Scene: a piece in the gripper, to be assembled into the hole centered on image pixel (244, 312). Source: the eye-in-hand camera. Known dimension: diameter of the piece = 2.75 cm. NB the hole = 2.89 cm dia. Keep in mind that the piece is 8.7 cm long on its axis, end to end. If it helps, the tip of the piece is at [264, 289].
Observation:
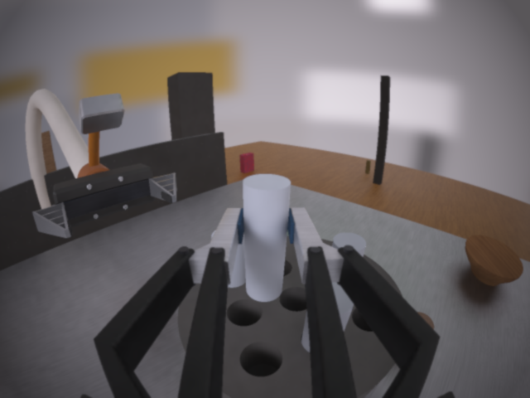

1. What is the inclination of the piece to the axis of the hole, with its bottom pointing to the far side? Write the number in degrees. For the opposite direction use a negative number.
1
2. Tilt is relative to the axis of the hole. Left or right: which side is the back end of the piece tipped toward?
Right
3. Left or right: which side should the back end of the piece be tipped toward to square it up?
Left
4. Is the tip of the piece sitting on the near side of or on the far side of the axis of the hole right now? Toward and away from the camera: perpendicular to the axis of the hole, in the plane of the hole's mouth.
Far side
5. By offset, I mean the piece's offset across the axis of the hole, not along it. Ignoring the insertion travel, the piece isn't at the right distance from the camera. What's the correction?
Bring it closer to the camera.
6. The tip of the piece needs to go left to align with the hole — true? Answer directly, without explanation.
Yes
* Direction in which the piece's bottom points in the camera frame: [-0.02, 0.91, 0.41]
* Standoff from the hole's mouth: 19 mm
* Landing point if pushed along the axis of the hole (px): [264, 305]
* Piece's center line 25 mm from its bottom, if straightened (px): [263, 264]
